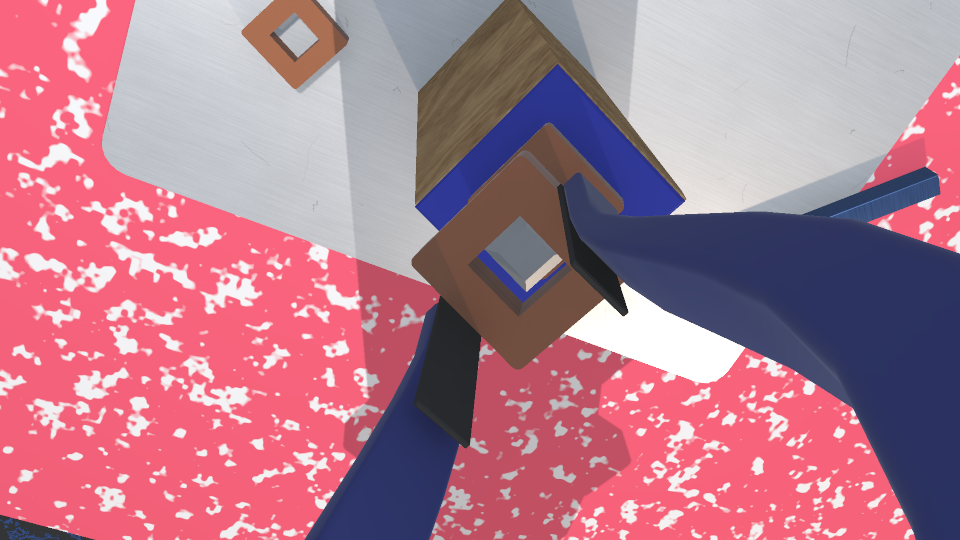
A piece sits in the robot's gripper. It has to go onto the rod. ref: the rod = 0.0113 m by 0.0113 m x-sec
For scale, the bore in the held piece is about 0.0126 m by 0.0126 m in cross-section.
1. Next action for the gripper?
It's lined up and straight, so slide it straight on.
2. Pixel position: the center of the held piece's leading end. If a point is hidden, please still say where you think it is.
[523, 255]
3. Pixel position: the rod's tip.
[526, 253]
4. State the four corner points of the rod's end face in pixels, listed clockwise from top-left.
[498, 252], [526, 226], [554, 254], [525, 280]
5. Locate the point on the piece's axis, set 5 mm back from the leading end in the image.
[520, 263]
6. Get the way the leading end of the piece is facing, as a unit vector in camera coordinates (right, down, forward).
[0.15, -0.28, 0.95]
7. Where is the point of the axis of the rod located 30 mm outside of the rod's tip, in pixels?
[505, 306]
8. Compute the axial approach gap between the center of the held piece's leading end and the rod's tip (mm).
2.5 mm
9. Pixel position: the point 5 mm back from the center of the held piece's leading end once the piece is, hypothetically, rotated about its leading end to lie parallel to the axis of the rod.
[520, 263]
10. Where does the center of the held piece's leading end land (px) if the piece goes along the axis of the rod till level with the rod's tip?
[525, 252]
